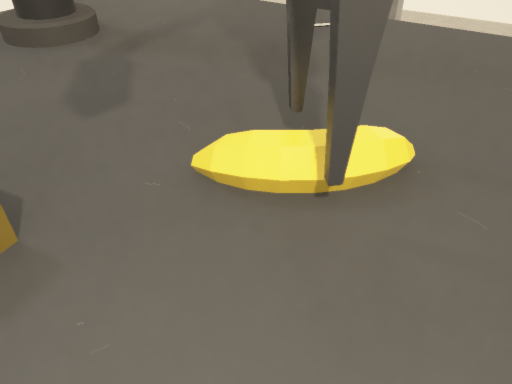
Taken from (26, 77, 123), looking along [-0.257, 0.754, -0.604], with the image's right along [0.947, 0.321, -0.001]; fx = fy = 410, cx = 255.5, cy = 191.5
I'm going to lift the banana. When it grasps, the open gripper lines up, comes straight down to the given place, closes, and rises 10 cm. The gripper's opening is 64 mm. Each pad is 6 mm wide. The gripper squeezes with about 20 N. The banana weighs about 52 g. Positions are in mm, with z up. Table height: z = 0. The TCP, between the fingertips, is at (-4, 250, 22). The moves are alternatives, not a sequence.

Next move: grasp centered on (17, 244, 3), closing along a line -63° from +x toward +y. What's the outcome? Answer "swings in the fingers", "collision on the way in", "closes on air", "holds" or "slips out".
holds

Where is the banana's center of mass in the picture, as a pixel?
(310, 158)

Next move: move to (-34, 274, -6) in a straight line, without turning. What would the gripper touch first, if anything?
The banana
